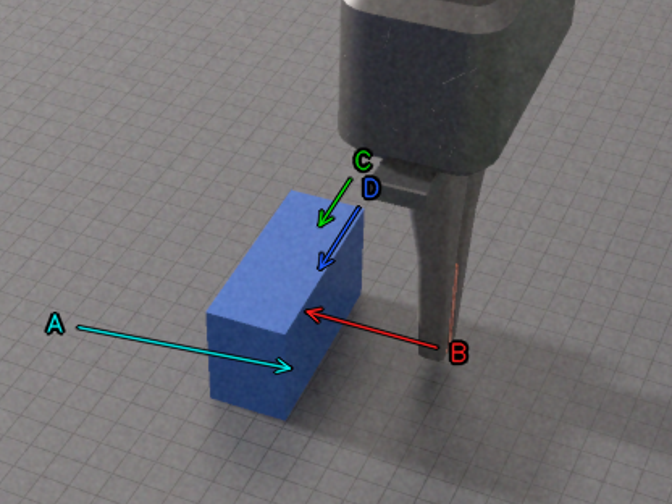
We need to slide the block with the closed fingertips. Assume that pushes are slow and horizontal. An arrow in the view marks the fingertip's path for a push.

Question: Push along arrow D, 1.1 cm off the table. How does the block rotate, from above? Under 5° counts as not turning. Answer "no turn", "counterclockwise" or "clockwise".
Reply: no turn
